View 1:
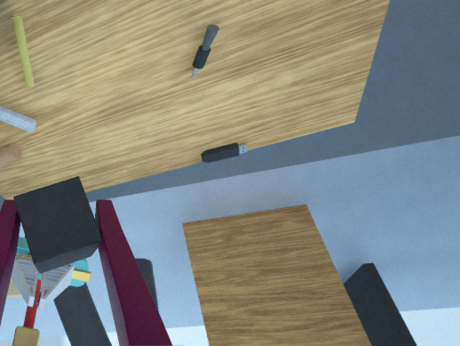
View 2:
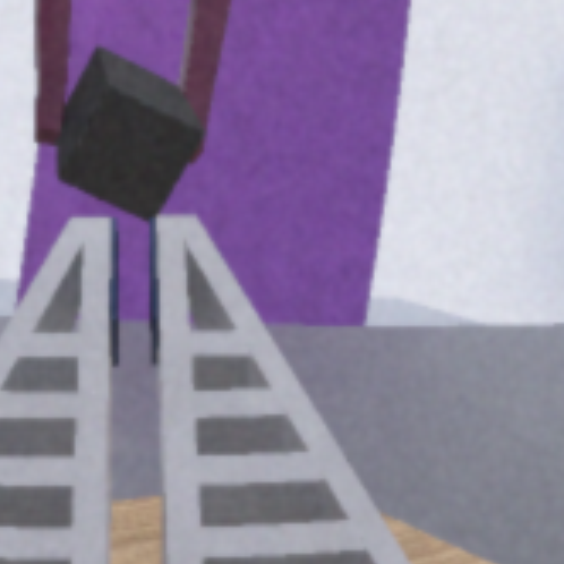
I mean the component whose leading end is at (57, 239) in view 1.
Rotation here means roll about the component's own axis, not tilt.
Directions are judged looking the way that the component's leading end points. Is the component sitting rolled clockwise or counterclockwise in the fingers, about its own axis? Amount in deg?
Counterclockwise, 18°
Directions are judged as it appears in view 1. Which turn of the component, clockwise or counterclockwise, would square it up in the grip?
Clockwise
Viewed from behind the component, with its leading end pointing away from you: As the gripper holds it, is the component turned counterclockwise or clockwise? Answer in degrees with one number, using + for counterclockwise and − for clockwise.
18
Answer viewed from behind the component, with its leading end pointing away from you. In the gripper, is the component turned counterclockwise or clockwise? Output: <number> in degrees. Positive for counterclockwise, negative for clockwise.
18
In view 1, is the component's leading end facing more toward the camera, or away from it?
Away
